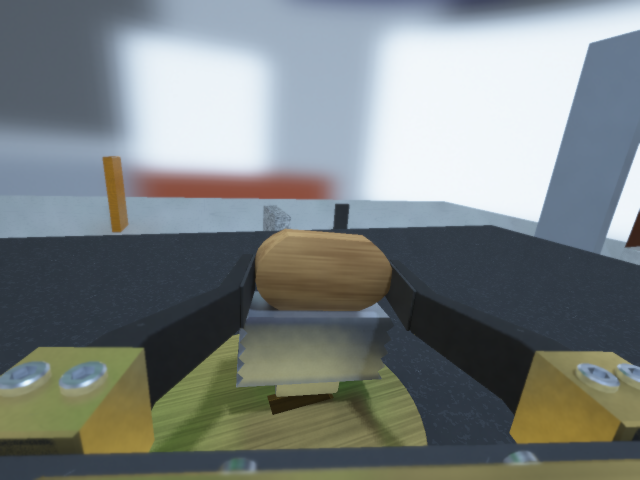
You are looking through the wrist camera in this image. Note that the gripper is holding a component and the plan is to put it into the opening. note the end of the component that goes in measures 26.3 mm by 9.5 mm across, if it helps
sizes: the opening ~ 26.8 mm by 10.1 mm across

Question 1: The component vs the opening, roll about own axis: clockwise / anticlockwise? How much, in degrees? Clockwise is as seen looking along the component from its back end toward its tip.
Clockwise, 9°
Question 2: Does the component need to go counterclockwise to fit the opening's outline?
Yes
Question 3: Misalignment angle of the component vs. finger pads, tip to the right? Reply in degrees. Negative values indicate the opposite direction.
-4
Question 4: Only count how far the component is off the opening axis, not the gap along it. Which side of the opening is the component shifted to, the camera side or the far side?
The far side, 1.8 mm.
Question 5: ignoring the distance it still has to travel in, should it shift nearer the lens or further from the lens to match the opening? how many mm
nearer the lens, 1.8 mm
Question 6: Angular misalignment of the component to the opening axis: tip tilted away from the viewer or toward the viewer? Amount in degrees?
Toward, 1°
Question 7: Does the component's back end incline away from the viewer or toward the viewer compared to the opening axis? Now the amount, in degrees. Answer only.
Away, 1°
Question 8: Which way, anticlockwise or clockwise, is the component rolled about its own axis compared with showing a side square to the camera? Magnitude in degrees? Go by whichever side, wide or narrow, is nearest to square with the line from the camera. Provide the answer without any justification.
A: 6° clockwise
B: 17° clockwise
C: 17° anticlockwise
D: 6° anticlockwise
C
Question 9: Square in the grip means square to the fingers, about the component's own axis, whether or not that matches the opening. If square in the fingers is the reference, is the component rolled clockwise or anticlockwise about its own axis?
Anticlockwise
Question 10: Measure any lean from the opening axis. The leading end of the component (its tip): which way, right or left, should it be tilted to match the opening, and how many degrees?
Right, 4°
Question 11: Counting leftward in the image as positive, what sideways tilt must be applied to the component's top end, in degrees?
4°
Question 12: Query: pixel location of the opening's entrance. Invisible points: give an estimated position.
[300, 396]
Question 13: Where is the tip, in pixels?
[305, 386]
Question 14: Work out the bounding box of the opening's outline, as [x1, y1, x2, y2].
[267, 381, 334, 415]
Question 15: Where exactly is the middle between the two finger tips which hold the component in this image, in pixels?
[321, 273]
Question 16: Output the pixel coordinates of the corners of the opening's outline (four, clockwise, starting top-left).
[267, 395], [324, 381], [334, 397], [272, 415]
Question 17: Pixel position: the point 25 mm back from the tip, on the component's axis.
[312, 336]
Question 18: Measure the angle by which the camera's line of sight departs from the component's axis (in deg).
49°
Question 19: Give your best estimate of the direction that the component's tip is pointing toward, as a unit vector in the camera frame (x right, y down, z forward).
[-0.14, 0.96, 0.25]
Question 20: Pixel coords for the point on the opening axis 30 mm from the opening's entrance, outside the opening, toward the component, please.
[304, 336]
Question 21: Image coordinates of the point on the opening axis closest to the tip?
[301, 389]
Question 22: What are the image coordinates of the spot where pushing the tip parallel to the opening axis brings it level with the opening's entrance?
[304, 393]
